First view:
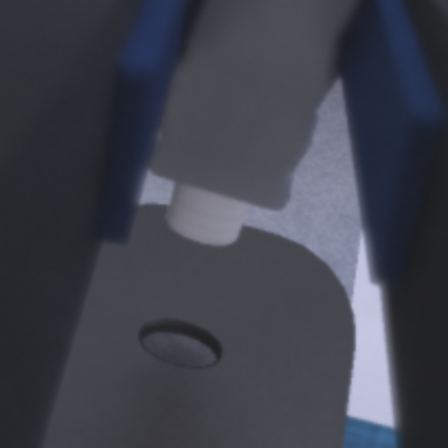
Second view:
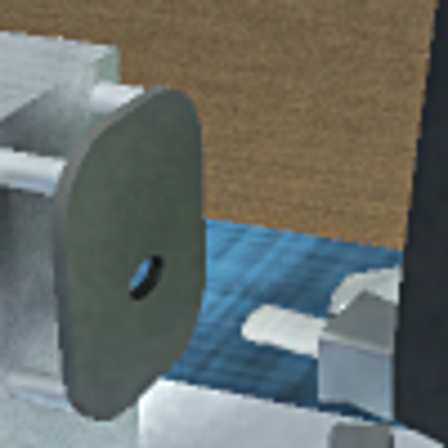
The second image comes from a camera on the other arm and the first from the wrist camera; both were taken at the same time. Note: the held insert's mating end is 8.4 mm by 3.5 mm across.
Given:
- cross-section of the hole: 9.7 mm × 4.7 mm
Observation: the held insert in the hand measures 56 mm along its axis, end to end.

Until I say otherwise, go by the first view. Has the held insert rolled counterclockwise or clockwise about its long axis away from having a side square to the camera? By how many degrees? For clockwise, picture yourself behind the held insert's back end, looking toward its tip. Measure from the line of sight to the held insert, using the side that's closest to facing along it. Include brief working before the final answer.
Across its tip, its midline runs from [168, 219] to [234, 238]
Square to the camera, that would run from [168, 218] to [233, 239]
So it's rolled about 2° counterclockwise
Answer: 2 degrees counterclockwise

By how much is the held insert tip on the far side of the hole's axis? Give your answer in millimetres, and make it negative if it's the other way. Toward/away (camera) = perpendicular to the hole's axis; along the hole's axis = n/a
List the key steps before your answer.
The first view: tip at [201, 228], hole at [180, 343]
The second view: tip at [255, 321], hole at [147, 277]
Let g be the gap along the axis, d the offset away from the first view's camera, and s the offset to the right in the first view
s ≈ -0.1 mm
In the first view it looks 11.8 mm out along the axis: 0.48 g + 0.88 d = 11.8
In the second view it looks 16.6 mm out along the axis: 0.89 g + 0.27 d - 0.37 s = 16.6
Solving: g = 17.4 mm, d = 3.9 mm
Answer: 3.9

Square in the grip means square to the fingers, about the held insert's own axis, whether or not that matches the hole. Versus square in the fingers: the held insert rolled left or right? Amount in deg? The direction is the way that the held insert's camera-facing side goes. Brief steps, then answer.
Across its tip, its midline runs from [168, 219] to [234, 238]
Square in the fingers, that would run from [167, 221] to [234, 235]
So it's rolled about 6° left
Answer: 6 degrees left

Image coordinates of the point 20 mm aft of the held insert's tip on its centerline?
[238, 112]

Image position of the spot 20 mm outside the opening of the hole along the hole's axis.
[199, 245]

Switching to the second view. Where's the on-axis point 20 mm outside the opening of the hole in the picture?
[269, 303]

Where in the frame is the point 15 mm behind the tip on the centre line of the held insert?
[347, 345]

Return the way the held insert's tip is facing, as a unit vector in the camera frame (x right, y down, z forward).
[-0.86, -0.27, 0.43]

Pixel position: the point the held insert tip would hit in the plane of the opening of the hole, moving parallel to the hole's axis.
[150, 298]

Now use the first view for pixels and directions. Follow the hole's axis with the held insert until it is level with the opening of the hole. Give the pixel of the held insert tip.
[185, 313]
